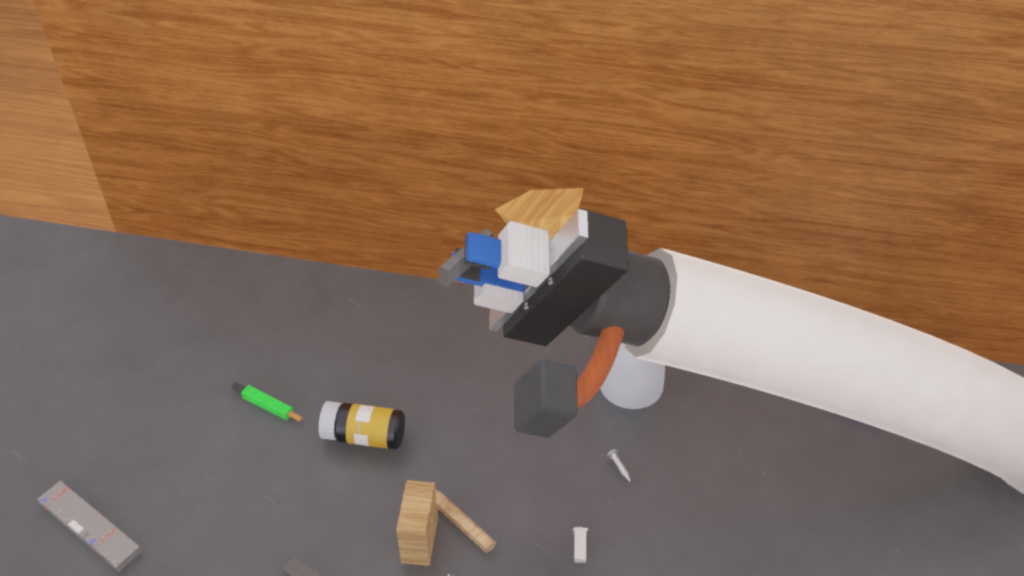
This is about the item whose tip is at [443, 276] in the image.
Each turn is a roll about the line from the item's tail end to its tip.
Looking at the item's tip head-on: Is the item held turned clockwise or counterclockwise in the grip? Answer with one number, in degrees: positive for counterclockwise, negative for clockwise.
28.0
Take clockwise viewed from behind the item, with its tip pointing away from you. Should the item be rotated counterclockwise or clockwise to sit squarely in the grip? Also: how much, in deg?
counterclockwise, 28.0°
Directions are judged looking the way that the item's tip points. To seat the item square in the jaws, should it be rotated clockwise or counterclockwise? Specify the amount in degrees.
counterclockwise, 28.0°
